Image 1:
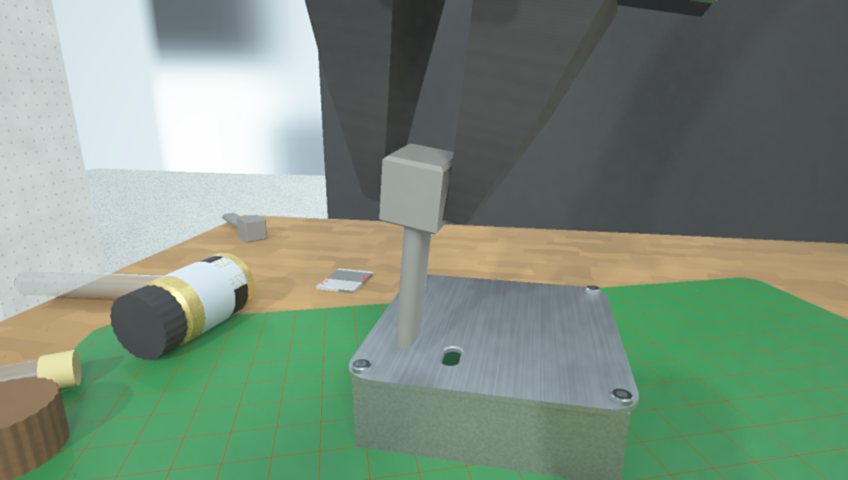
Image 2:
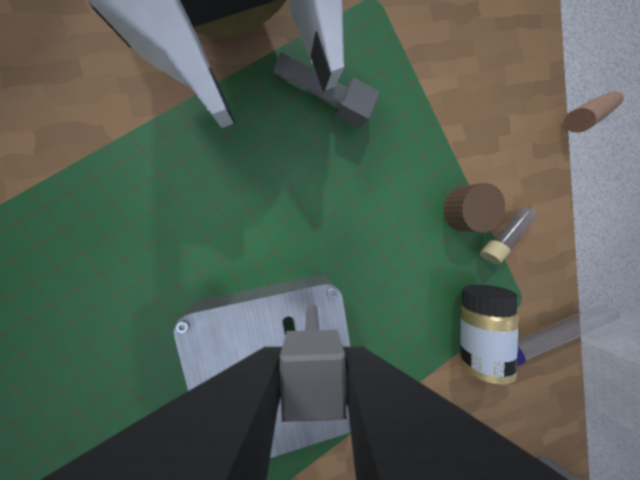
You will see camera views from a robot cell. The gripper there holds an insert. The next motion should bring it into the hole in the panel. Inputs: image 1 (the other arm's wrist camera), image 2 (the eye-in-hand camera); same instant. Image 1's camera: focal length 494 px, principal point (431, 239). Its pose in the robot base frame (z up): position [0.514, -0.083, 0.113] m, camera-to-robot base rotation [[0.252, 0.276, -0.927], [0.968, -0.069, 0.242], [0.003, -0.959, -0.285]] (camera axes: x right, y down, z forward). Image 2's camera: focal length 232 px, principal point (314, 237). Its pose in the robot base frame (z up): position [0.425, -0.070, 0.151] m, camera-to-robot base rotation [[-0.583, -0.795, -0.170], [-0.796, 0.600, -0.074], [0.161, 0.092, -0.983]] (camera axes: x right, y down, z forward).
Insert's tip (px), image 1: (408, 337)
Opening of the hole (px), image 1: (451, 355)
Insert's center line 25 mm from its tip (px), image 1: (414, 270)
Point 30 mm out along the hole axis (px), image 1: (453, 272)
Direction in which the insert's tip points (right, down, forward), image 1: [-0.09, 0.89, 0.44]
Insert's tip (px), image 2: (312, 315)
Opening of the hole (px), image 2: (289, 327)
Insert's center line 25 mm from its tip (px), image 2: (312, 334)
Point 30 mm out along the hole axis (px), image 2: (292, 360)
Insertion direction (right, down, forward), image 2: [-0.16, -0.09, 0.98]
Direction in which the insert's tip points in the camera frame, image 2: [-0.01, 0.03, 1.00]
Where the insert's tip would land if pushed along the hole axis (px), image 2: (309, 308)
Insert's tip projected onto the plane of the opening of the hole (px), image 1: (408, 363)

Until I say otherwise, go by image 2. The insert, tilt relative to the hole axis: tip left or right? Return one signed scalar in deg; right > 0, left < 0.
6.8

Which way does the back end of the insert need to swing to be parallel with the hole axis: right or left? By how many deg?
Right, 6.8 degrees

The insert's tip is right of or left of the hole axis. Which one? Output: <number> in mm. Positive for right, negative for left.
13

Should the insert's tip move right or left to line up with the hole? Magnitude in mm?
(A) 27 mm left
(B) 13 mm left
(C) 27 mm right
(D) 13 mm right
B

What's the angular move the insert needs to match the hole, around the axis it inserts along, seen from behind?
8.7 degrees counterclockwise

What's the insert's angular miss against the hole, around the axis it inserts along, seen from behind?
8.7 degrees clockwise

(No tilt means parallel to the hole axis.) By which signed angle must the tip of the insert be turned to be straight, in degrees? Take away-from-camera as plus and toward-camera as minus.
-8.5°

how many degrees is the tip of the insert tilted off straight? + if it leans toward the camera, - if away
-8.5°

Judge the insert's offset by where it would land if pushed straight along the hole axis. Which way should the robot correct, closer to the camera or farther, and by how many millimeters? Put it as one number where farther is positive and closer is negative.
+8 mm

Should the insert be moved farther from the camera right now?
Yes

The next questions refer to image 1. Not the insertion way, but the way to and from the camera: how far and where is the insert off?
5 mm too close to the camera

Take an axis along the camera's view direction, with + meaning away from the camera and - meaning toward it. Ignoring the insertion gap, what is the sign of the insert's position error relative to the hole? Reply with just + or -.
-

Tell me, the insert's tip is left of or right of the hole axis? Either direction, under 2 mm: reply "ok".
Left

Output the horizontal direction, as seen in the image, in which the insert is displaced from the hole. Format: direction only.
left
